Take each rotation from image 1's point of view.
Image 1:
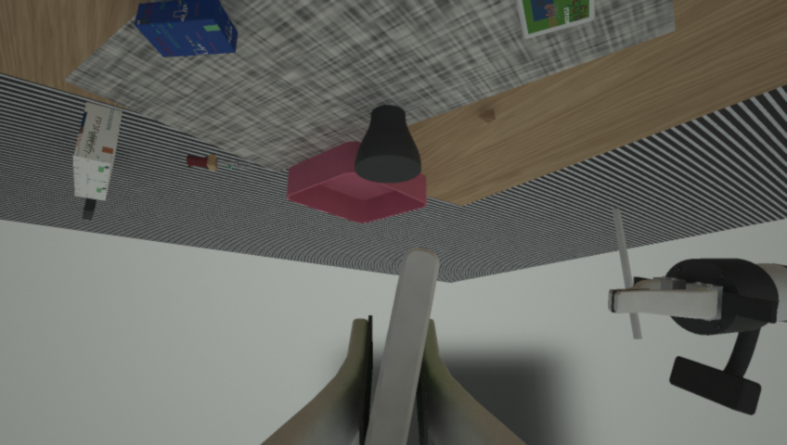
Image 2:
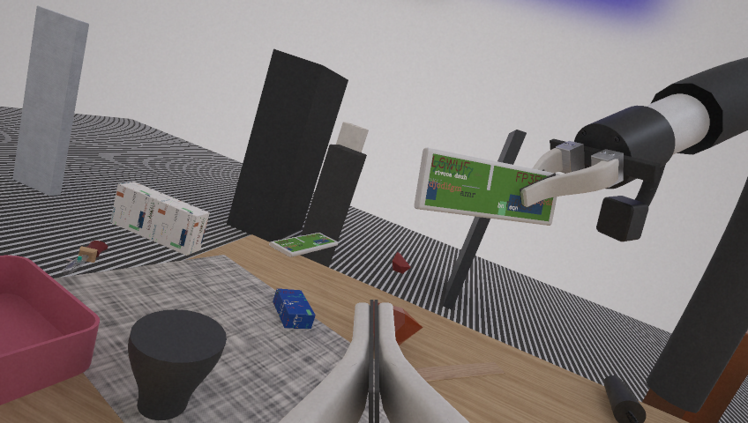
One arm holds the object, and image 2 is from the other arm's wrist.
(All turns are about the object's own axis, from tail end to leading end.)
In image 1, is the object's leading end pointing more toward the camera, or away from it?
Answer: away
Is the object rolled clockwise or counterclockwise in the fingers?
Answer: clockwise
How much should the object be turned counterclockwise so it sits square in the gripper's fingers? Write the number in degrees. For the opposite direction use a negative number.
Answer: 12
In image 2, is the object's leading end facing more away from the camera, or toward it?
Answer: toward
